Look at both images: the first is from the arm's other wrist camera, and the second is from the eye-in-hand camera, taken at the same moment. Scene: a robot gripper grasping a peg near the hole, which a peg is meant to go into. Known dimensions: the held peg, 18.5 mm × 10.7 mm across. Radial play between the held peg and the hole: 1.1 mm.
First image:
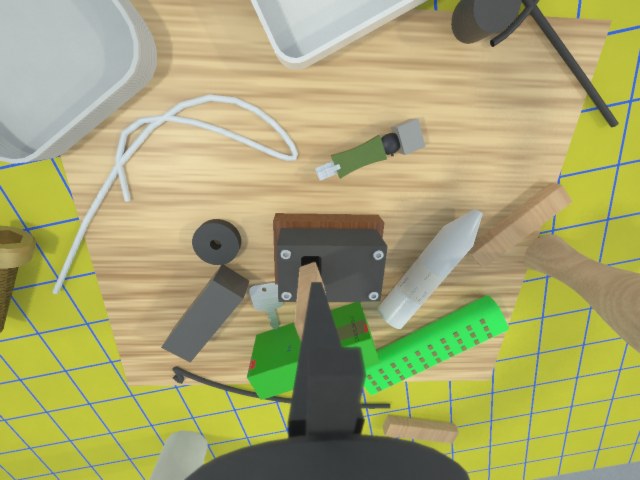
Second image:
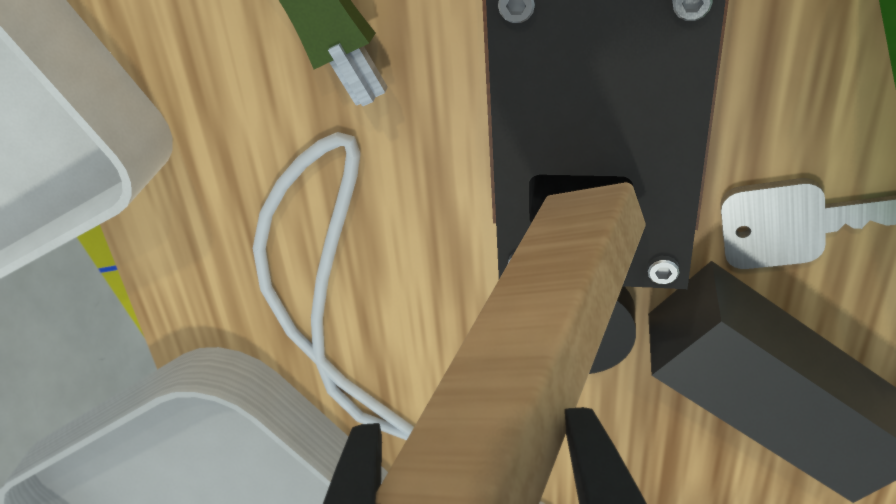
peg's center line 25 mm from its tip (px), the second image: (558, 287)
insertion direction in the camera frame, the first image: [-0.05, -0.38, 0.92]
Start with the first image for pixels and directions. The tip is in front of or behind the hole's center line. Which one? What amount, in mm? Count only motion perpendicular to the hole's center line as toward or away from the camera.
behind, 3 mm
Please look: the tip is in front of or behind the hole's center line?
behind
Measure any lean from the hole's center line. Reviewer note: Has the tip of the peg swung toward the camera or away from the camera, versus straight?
The tip has swung 13° away from the camera.
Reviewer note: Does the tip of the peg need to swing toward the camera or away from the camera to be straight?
The tip needs to swing 13° toward the camera.
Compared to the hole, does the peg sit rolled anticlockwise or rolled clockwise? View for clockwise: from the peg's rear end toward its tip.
anticlockwise
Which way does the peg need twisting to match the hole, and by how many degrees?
Clockwise, 20°
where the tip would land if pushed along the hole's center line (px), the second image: (594, 200)
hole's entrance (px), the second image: (579, 203)
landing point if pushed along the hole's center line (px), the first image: (311, 274)
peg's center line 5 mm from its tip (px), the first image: (312, 280)
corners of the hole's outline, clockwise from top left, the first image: (300, 255), (321, 256), (320, 285), (300, 284)
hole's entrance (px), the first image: (311, 270)
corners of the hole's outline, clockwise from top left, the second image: (528, 174), (634, 176), (630, 230), (529, 227)
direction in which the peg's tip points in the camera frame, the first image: [-0.05, -0.16, 0.99]
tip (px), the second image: (594, 212)
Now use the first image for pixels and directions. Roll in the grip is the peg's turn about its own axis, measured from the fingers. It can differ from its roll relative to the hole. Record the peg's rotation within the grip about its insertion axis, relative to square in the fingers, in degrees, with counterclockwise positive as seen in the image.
+20°
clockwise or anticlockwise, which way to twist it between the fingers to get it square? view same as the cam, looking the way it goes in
clockwise
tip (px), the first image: (312, 278)
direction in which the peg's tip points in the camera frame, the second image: [0.39, -0.57, 0.72]
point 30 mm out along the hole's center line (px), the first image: (312, 297)
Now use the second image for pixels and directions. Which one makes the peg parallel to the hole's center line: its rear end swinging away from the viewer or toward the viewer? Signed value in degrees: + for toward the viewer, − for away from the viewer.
1
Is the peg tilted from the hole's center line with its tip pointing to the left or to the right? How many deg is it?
right, 13°
